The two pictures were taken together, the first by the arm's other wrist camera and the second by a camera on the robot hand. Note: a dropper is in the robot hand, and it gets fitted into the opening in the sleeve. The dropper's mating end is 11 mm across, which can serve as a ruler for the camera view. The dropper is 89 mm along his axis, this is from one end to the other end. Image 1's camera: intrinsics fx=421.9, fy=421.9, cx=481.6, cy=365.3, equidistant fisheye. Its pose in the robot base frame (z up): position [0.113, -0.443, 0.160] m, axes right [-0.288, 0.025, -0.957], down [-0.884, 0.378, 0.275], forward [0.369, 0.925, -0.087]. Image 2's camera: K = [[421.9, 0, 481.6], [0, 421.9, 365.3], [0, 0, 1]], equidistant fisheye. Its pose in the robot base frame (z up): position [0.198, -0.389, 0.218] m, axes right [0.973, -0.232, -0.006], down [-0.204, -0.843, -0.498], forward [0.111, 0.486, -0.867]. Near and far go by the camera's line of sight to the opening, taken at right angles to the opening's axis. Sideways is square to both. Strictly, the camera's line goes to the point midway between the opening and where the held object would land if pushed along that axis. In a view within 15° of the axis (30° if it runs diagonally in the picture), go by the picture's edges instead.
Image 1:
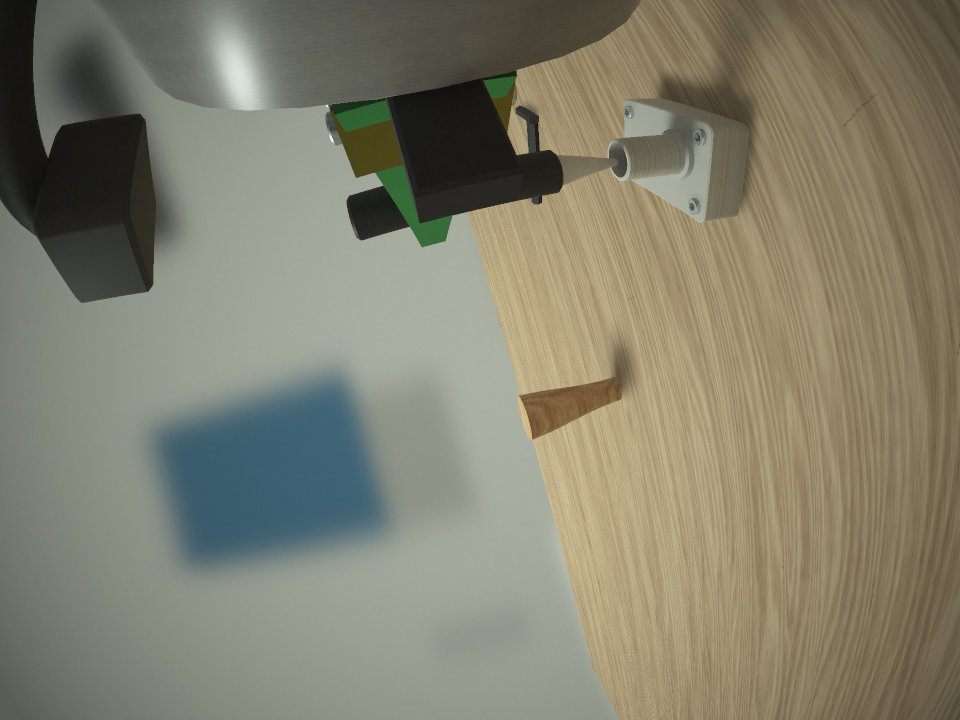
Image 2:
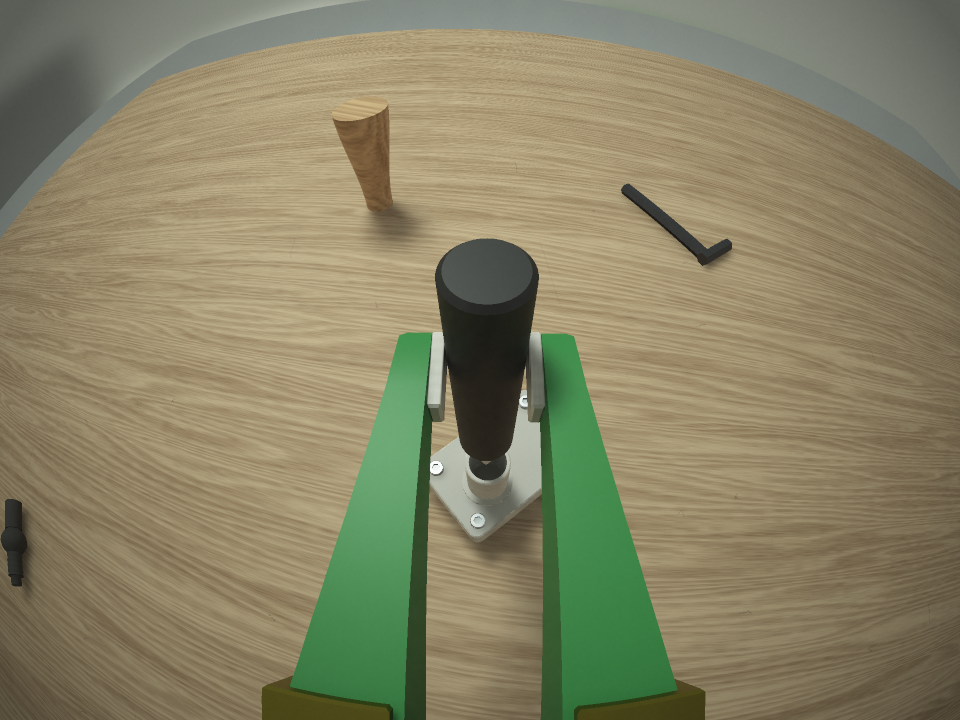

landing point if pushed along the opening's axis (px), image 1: (618, 161)
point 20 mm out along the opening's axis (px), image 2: (488, 441)
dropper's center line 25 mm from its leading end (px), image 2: (486, 434)
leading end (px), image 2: (485, 461)
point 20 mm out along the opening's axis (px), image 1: (565, 167)
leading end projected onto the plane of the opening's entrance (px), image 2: (485, 461)
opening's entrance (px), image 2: (487, 462)
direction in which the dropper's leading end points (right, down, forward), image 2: [0.01, 0.50, 0.87]
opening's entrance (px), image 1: (617, 160)
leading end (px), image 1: (616, 162)
